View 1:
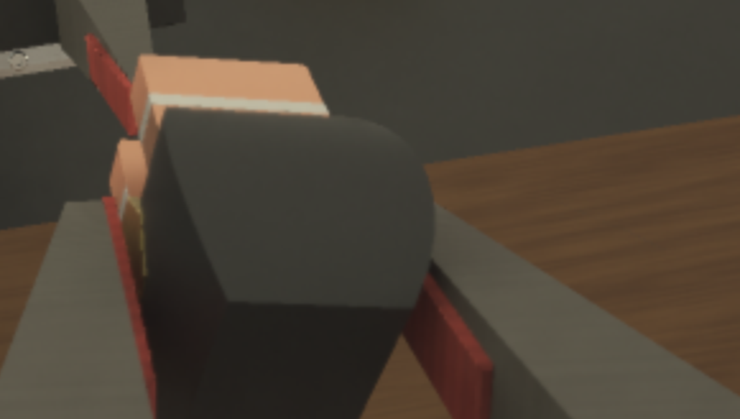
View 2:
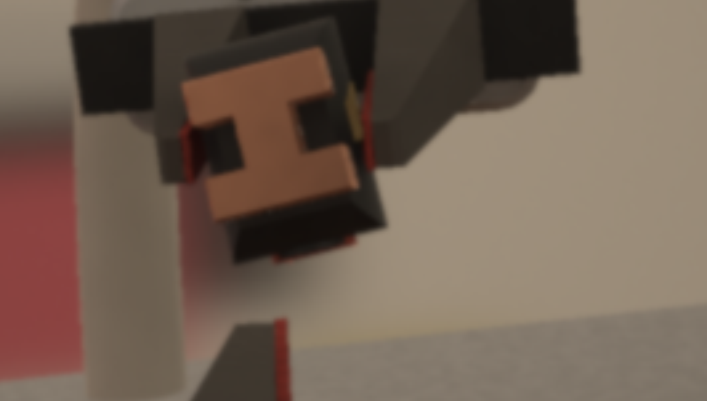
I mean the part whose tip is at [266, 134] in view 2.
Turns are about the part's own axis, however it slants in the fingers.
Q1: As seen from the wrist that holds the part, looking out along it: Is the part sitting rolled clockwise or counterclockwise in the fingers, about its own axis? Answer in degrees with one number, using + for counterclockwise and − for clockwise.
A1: -9.9

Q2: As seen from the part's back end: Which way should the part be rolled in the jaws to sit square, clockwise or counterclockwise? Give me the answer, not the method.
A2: counterclockwise
